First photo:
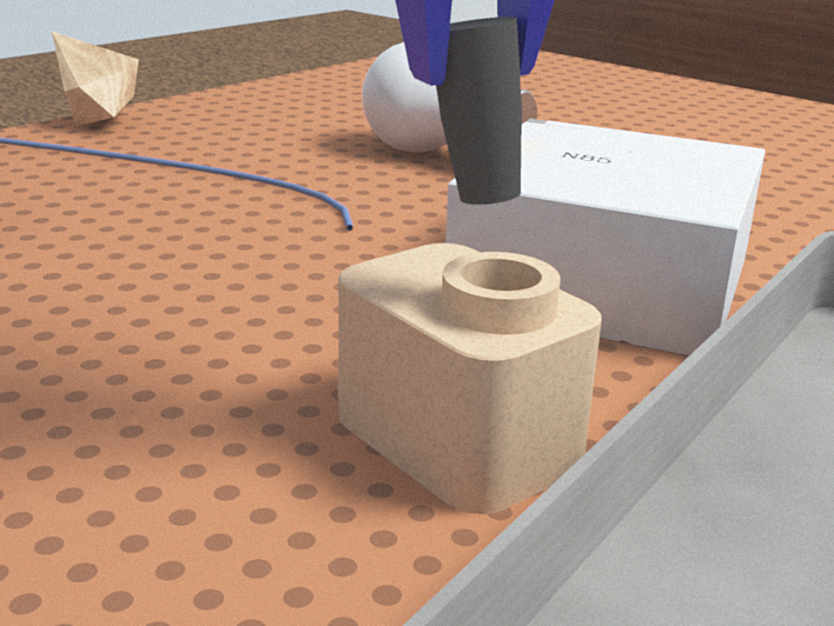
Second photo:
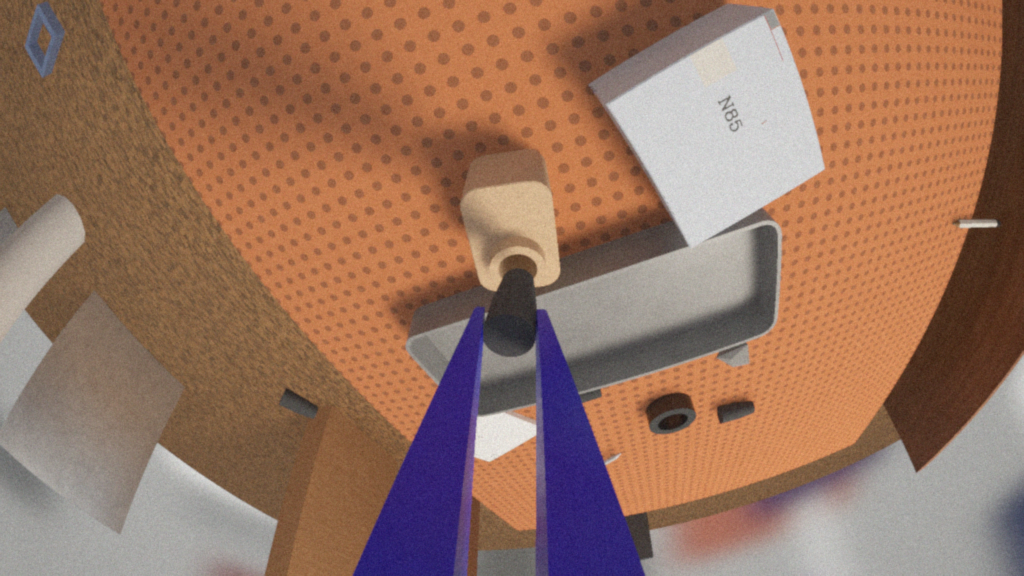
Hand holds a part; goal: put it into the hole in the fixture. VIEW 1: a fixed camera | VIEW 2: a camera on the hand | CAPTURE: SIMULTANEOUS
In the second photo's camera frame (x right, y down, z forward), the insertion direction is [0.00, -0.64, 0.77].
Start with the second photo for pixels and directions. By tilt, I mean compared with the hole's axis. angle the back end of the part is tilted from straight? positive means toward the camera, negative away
+9°
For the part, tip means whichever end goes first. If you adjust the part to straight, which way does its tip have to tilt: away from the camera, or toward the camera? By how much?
Toward the camera, 9 degrees
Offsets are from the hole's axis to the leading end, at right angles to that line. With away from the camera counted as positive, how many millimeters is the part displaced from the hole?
-5.8 mm
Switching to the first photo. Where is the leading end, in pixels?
(490, 196)
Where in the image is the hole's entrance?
(501, 274)
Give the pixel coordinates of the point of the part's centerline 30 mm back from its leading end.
(474, 49)
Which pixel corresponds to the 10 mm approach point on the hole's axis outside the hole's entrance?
(504, 229)
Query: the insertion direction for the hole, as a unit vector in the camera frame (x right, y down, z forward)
[-0.03, 0.90, 0.43]
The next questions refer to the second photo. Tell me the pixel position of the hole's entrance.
(517, 270)
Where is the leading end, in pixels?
(518, 282)
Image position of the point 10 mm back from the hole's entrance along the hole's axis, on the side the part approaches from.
(518, 284)
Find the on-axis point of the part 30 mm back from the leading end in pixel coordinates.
(510, 327)
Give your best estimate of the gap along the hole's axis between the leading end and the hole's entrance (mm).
15.5 mm
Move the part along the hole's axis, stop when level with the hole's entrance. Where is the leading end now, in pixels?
(518, 259)
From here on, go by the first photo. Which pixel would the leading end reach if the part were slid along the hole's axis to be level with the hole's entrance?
(486, 264)
